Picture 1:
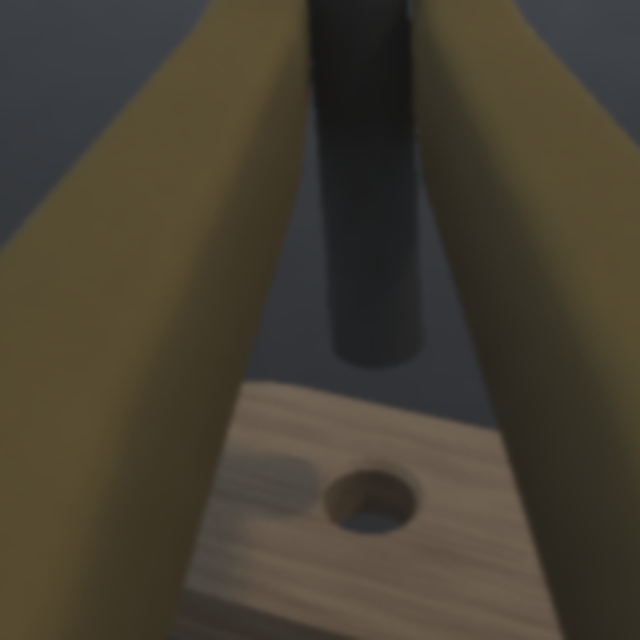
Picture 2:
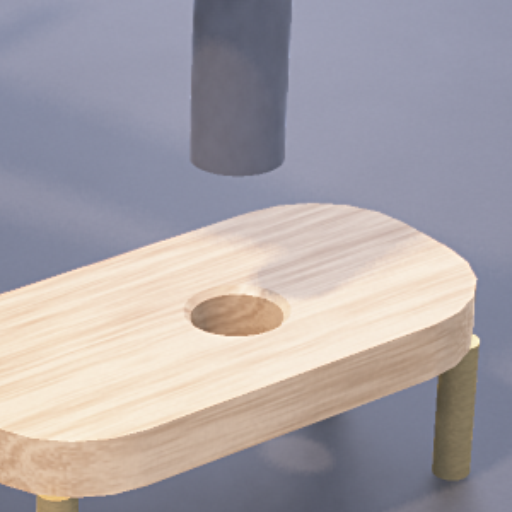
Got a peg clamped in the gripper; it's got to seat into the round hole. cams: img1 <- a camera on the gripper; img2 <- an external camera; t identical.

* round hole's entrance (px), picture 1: (369, 495)
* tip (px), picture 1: (377, 340)
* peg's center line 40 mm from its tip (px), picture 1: (360, 29)
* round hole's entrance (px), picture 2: (237, 310)
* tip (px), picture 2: (236, 157)
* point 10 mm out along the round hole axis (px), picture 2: (237, 239)
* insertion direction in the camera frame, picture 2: [0.07, 0.83, 0.55]
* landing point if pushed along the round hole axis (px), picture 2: (235, 314)
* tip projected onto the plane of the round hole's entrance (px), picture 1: (378, 492)

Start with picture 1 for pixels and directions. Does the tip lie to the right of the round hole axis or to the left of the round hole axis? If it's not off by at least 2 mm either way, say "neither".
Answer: neither

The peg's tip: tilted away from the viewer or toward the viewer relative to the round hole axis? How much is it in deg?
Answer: 0 degrees

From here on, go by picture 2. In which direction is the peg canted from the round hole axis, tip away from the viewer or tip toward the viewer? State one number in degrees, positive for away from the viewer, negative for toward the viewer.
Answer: -2
